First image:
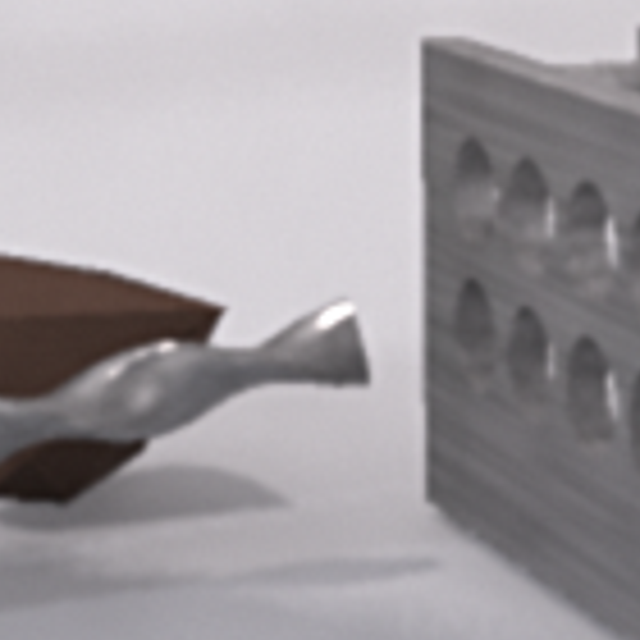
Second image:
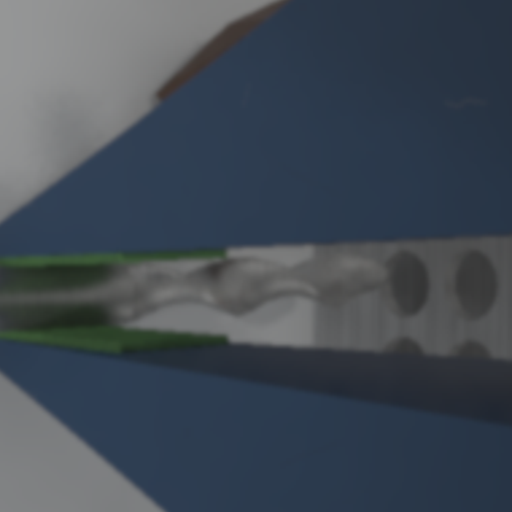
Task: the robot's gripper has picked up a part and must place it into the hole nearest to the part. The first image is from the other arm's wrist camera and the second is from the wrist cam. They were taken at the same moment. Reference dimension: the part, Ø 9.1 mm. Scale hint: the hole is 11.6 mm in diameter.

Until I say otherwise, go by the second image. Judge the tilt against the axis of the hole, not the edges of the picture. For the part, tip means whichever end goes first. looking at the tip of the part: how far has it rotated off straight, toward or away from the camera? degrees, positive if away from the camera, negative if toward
-8.7°
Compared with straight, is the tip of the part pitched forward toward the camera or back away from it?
The tip is pitched forward toward the camera.
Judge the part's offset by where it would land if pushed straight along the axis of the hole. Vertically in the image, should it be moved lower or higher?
Lower
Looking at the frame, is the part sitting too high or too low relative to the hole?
Too high
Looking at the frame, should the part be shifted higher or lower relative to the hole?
Lower
